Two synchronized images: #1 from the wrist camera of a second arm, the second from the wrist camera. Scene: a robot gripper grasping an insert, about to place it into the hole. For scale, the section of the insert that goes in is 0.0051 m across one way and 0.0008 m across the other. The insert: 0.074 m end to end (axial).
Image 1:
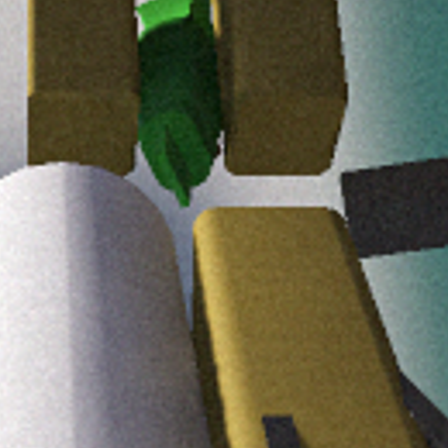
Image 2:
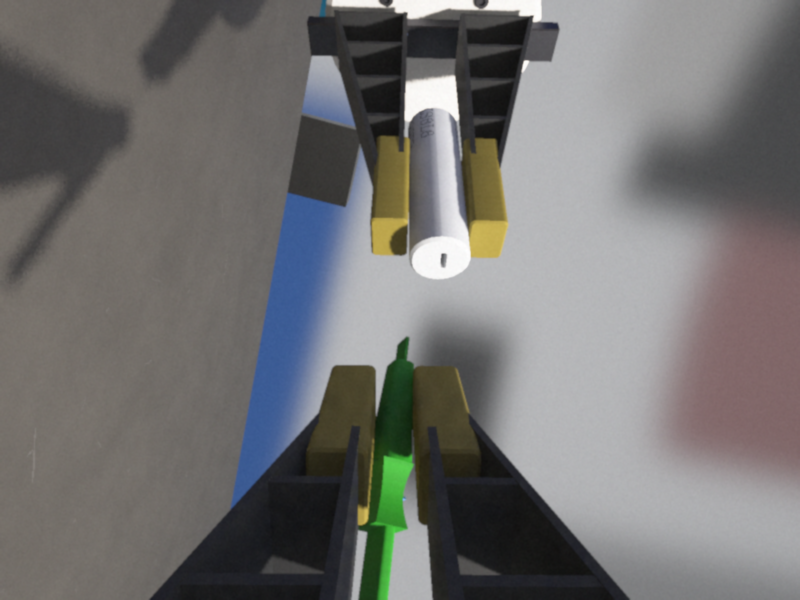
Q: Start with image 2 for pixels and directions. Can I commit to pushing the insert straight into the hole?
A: No. Swing the insert's tail end 6° right, pivoting on its leading end. Twist it 26° counterclockwise, as seen from its tail end. Move the insert 10 mm right and 2 mm to the near side. Then push it straight in.

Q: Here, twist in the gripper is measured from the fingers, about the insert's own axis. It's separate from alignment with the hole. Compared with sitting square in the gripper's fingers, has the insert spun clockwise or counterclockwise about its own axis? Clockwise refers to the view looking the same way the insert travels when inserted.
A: clockwise
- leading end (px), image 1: (172, 180)
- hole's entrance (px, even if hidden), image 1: (49, 271)
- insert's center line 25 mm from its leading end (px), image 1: (180, 84)
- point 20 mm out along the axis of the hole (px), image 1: (47, 163)
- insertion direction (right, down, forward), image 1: [0.02, 0.28, -0.96]
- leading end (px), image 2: (403, 340)
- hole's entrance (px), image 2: (443, 261)
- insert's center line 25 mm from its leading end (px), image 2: (390, 445)
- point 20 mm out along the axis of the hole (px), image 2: (446, 327)
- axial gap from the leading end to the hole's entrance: 22 mm
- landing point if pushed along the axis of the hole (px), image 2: (403, 267)
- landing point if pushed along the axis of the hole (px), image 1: (197, 304)

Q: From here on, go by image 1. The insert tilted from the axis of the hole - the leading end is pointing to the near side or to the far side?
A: near side

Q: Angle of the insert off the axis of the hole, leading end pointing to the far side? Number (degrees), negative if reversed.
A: -2

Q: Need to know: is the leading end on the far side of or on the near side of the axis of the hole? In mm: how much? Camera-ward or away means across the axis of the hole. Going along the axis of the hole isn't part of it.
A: 4 mm to the far side

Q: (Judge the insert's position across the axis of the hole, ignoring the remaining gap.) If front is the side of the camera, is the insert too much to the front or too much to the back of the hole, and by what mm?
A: Too much to the back, 4 mm.
